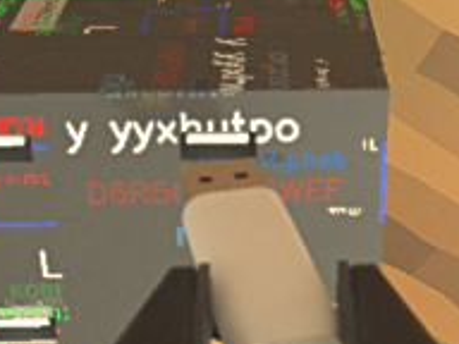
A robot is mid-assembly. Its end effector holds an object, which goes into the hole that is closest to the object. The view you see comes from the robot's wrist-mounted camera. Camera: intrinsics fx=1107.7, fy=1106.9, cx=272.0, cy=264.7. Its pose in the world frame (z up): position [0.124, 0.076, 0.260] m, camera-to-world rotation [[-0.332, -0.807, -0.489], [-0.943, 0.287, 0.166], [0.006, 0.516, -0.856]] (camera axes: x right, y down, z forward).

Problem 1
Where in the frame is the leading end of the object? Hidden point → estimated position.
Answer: [216, 174]

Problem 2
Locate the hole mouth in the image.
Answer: [217, 145]

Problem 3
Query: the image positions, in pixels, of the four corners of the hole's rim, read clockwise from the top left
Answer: [177, 131], [256, 130], [257, 159], [179, 160]

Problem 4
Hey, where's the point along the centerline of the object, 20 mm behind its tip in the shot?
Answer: [243, 239]

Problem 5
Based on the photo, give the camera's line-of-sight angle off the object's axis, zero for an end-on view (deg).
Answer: 28

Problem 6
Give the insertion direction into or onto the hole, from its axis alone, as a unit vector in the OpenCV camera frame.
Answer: [-0.01, -0.52, 0.86]

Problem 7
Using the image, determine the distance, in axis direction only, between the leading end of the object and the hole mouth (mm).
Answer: 12.4

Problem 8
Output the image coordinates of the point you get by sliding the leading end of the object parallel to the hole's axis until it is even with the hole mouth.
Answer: [219, 139]

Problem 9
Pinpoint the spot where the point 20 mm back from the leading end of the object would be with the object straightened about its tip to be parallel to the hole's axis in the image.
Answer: [211, 240]

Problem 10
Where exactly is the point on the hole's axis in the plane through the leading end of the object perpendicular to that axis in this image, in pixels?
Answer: [214, 180]

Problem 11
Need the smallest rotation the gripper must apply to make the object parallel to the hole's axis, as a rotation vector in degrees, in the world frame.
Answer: [-12, 5, 0]

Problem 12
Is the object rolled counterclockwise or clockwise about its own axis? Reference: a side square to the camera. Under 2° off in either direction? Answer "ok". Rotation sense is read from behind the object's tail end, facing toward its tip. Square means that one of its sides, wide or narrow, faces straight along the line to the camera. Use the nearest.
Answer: Clockwise

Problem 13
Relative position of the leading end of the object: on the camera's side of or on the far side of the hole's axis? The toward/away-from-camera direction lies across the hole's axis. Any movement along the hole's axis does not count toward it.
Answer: Camera's side

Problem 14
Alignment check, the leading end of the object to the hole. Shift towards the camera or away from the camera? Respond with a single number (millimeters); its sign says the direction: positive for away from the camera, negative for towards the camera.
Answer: 1.1

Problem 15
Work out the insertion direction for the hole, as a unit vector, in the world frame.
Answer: [0.00, 0.00, -1.00]

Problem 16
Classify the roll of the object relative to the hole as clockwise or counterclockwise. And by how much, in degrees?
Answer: 0°
